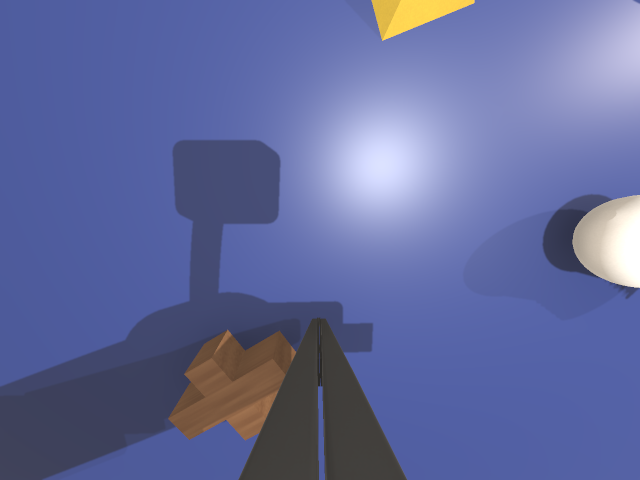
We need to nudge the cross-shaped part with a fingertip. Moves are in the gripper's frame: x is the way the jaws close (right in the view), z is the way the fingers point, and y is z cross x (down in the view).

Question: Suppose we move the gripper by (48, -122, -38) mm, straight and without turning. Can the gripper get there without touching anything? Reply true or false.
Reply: true
